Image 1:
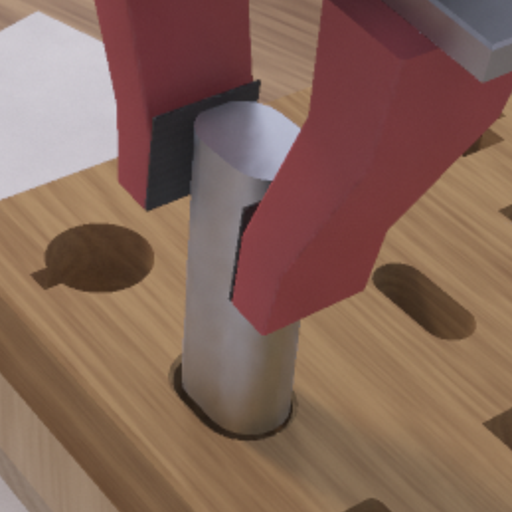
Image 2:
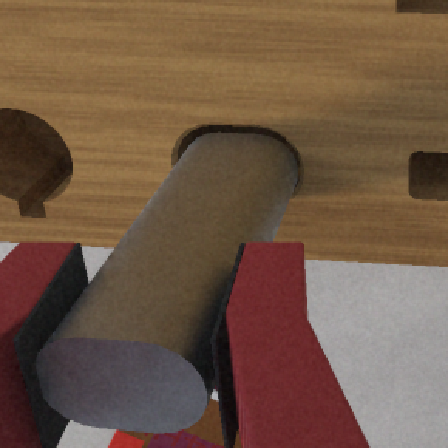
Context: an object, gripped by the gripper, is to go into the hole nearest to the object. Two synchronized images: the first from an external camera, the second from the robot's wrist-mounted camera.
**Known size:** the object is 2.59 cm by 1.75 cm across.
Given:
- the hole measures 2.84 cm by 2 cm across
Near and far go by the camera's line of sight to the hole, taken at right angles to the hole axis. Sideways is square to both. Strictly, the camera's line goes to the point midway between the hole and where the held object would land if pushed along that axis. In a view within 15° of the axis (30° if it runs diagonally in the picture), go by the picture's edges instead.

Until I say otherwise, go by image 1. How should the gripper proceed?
It's lined up and straight, so guide it straight in.

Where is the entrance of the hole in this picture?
(232, 390)

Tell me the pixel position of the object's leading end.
(235, 392)

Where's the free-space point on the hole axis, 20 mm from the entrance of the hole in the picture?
(238, 317)

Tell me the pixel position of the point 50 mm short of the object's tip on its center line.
(252, 195)

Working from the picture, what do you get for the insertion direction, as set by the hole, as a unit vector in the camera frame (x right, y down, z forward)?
[-0.05, 0.72, 0.69]

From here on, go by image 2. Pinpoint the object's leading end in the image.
(241, 167)

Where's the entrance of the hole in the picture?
(237, 167)

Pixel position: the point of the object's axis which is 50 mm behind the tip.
(153, 326)

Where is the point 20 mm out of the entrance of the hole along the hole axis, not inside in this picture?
(209, 218)

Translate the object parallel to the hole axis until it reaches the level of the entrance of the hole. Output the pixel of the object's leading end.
(241, 167)

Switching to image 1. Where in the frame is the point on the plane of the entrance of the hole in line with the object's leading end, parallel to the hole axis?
(235, 392)
